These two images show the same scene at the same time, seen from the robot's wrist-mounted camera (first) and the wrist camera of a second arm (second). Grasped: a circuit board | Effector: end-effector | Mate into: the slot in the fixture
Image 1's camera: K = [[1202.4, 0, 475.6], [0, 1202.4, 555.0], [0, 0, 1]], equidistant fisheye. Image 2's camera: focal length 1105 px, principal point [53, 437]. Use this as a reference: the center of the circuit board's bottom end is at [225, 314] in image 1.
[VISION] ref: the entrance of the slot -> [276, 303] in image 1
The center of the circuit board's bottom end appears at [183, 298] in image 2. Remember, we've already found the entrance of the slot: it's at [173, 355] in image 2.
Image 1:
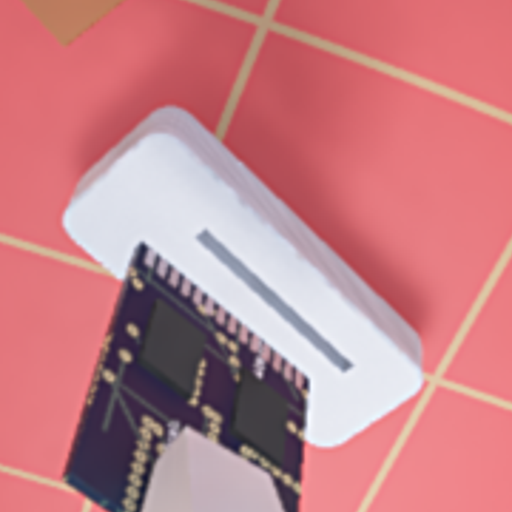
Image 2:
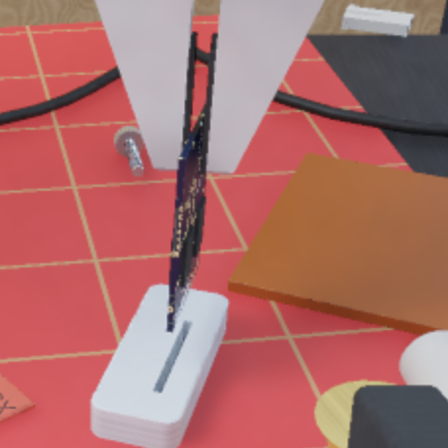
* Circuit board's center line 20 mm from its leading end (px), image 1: [206, 410]
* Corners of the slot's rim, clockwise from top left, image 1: [193, 237], [205, 227], [355, 366], [343, 374]
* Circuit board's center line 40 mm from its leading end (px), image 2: [195, 144]
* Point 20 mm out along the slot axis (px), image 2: [178, 285]
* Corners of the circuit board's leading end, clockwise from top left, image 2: [192, 266], [198, 267], [173, 333], [166, 332]
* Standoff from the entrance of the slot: 11.3 mm
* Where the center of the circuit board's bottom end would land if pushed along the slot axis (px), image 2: [180, 336]
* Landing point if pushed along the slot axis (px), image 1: [234, 268]
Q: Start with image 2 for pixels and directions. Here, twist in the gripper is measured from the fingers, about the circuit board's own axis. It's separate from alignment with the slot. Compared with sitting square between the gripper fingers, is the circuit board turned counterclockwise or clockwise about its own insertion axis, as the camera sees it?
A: Clockwise
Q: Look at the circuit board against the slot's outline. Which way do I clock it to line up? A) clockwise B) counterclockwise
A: A
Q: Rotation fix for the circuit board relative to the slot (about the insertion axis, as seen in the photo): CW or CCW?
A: CW
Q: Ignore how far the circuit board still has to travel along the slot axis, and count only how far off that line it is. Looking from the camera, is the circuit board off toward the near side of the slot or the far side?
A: Far side
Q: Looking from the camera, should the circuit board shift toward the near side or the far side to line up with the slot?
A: Near side
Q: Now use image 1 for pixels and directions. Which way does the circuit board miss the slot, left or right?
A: left
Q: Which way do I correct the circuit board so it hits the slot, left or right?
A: right
